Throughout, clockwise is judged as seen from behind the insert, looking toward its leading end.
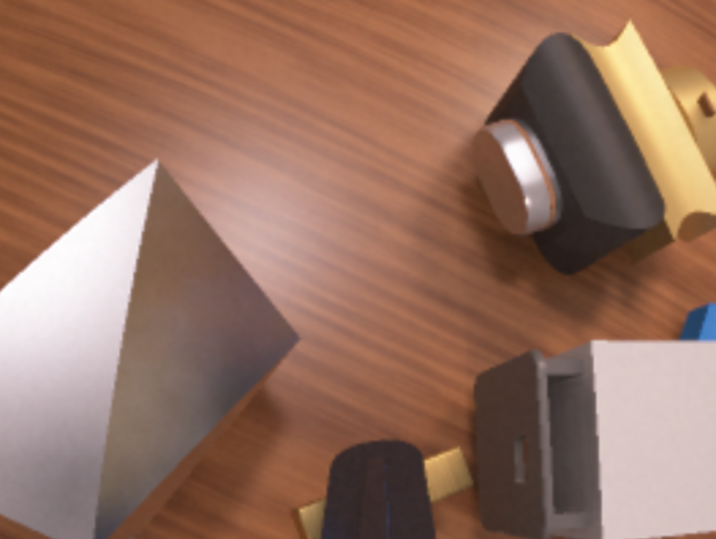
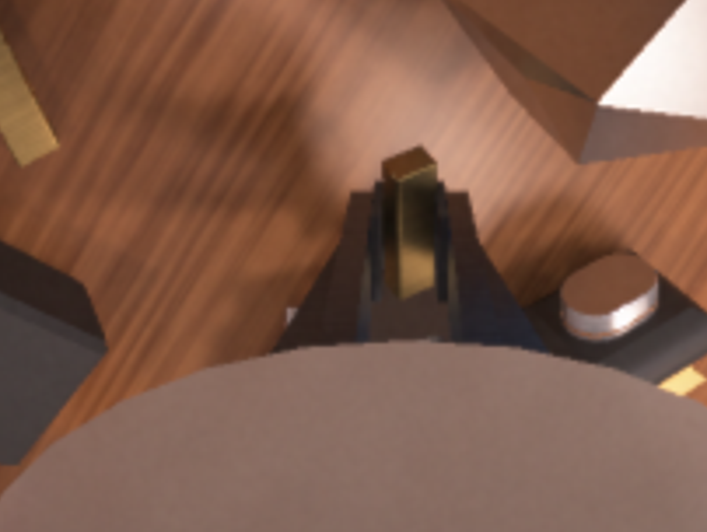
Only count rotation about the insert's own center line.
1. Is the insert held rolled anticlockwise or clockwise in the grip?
anticlockwise
